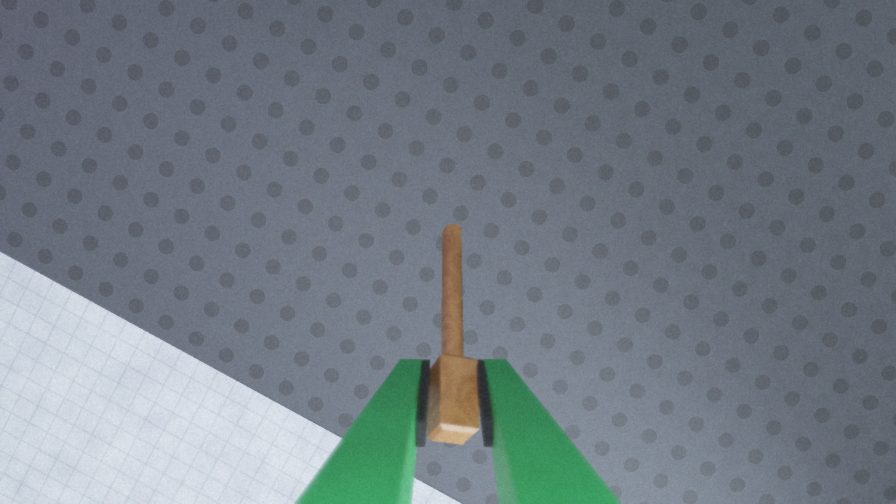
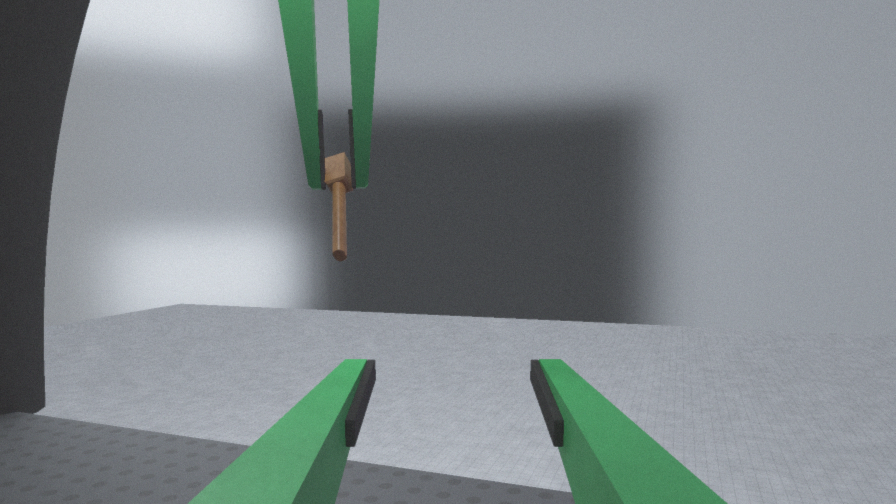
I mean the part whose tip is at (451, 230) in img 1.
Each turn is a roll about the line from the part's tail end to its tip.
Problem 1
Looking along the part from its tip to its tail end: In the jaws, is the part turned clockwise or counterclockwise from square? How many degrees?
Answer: Counterclockwise, 20°
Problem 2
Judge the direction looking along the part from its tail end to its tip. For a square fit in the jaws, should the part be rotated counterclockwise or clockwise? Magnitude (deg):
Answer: Counterclockwise, 20°
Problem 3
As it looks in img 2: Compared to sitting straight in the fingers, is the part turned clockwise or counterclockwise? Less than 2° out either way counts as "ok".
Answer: Counterclockwise
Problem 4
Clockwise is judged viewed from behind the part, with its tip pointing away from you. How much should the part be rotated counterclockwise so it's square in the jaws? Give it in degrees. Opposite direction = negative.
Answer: +20
